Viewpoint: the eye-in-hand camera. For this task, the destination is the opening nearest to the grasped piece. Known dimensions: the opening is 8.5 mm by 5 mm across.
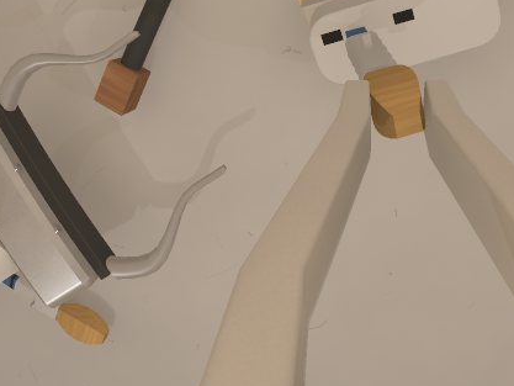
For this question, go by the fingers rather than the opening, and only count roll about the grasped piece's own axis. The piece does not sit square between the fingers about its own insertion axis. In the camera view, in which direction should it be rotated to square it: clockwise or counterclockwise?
Clockwise

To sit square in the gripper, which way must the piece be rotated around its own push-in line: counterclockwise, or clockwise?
It must be rotated clockwise, by 12 degrees.

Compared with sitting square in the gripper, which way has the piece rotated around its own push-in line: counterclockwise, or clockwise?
It has rotated counterclockwise, by 12 degrees.

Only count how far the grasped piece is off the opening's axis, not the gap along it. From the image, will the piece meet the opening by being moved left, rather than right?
Yes

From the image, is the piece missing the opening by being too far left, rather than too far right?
No

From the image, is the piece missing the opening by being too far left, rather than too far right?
No

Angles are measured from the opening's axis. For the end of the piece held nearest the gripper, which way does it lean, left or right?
right
